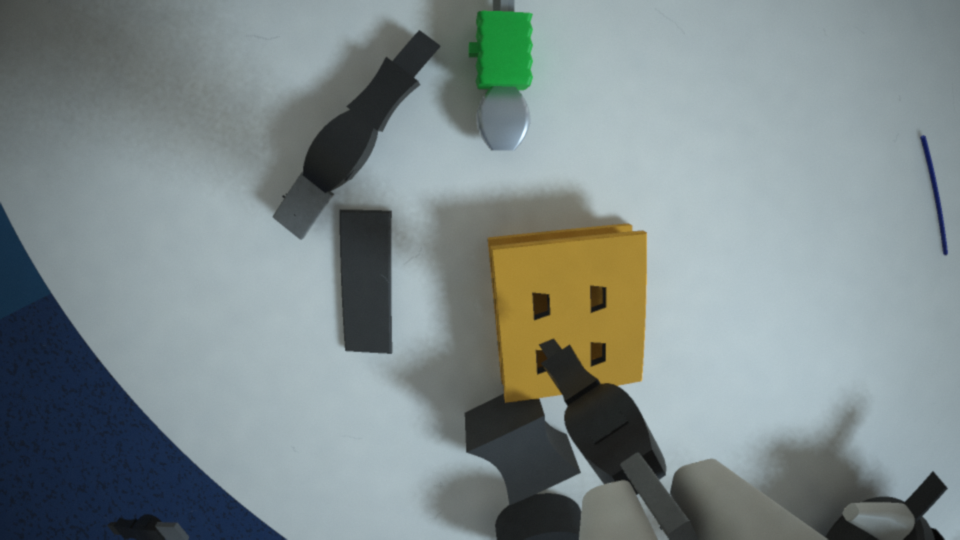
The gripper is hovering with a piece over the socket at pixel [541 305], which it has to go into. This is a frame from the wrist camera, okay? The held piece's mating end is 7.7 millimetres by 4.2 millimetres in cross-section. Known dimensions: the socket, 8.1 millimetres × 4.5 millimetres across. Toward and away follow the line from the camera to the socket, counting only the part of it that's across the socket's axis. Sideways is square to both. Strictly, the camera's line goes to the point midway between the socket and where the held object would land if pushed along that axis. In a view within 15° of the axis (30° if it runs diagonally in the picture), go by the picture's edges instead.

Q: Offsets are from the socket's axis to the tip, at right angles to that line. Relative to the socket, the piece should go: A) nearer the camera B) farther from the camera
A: A

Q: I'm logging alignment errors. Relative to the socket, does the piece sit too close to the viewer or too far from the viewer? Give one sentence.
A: It sits too far from the viewer.

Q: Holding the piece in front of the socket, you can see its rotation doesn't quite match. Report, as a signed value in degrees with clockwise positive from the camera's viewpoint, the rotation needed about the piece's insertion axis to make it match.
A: +26.6 degrees

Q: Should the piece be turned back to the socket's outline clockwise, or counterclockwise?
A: clockwise

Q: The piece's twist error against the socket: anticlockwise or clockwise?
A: The twist error is anticlockwise.

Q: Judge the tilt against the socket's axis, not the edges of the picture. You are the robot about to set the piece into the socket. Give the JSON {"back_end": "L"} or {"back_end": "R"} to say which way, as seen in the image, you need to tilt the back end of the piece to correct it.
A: {"back_end": "L"}

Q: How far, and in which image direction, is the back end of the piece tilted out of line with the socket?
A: 5.5° to the right
